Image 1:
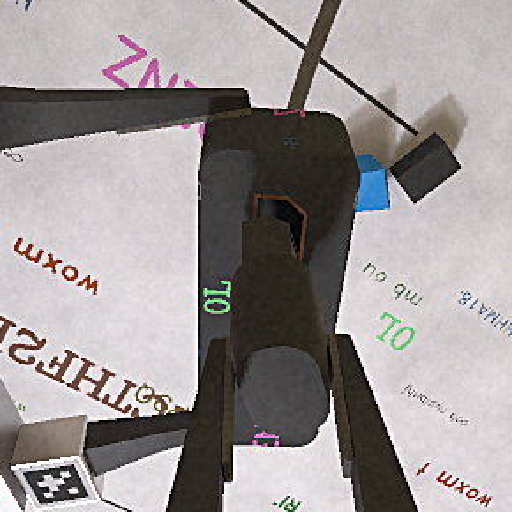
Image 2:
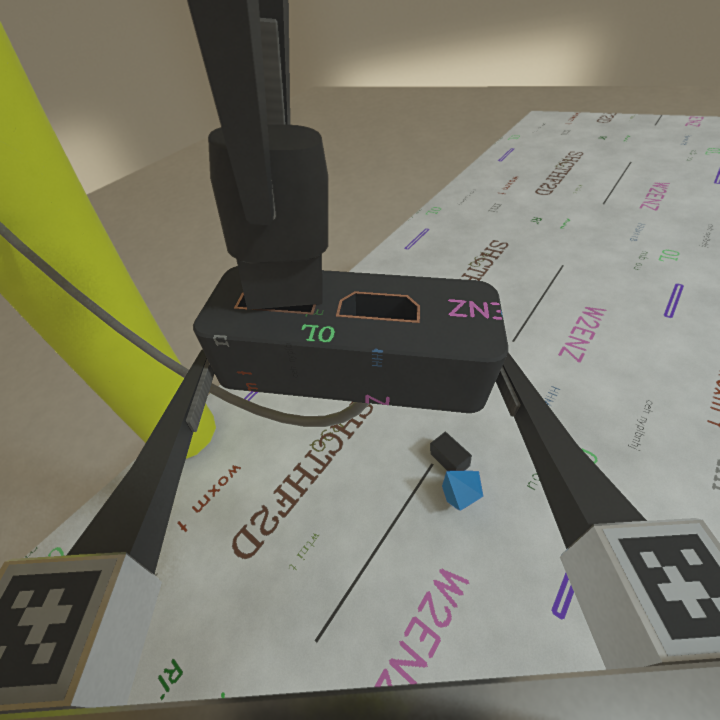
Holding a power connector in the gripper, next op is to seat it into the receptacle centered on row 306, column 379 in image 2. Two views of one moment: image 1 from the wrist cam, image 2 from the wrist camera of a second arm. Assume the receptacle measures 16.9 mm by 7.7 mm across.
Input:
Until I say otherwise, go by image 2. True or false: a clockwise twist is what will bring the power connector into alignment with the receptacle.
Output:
True
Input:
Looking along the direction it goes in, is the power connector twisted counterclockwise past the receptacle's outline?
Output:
Yes.
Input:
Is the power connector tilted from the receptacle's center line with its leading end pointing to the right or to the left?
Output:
left
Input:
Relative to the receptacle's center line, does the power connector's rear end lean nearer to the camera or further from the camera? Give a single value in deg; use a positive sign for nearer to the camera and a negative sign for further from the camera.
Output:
0.7
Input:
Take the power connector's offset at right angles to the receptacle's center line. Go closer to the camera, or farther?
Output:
Closer.
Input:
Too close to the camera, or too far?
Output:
Too far.
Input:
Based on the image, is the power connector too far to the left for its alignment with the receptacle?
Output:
Yes
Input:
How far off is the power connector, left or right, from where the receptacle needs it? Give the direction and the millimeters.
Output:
20.9 mm left
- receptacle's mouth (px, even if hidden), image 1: [268, 351]
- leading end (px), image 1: [276, 255]
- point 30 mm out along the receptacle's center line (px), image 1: [272, 469]
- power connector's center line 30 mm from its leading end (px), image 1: [283, 380]
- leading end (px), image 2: [284, 296]
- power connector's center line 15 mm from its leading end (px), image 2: [277, 236]
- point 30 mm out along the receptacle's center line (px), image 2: [384, 162]
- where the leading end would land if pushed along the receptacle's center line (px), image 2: [285, 299]
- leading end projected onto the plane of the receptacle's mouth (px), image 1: [275, 253]
